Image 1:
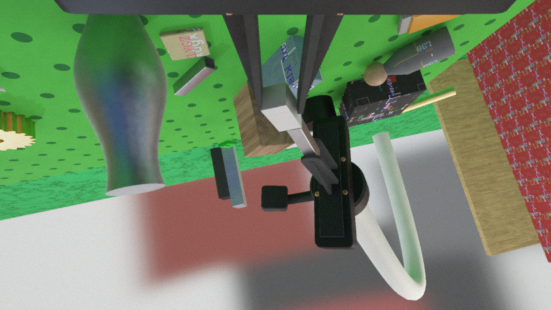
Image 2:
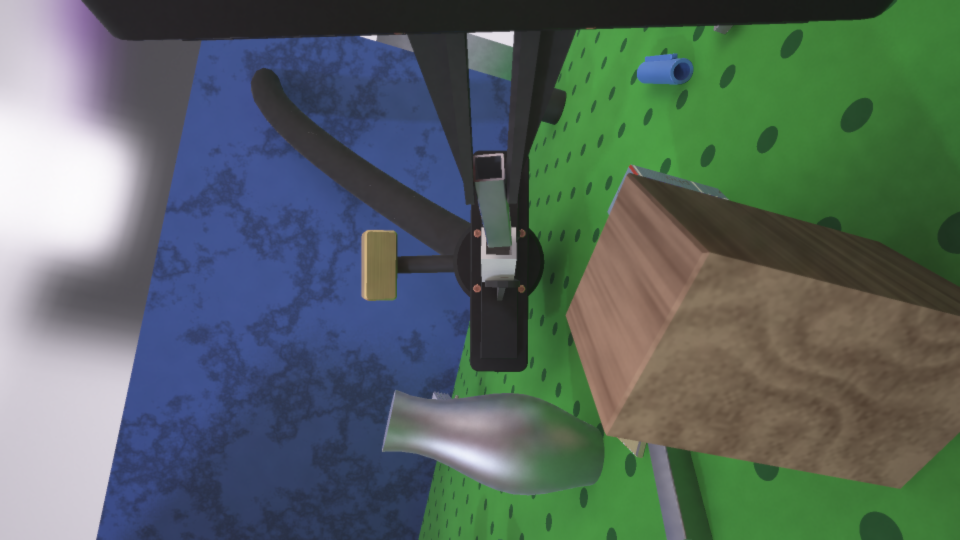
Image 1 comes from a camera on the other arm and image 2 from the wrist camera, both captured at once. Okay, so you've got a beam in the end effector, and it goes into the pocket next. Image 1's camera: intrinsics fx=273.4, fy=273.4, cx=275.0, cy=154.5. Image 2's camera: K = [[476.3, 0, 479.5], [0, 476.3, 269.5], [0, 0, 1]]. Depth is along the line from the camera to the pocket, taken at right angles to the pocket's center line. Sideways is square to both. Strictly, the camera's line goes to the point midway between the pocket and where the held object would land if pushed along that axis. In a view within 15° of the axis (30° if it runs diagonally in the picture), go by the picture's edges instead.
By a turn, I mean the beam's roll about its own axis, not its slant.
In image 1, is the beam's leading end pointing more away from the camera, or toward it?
toward
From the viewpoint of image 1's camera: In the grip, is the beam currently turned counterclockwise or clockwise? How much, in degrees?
0°
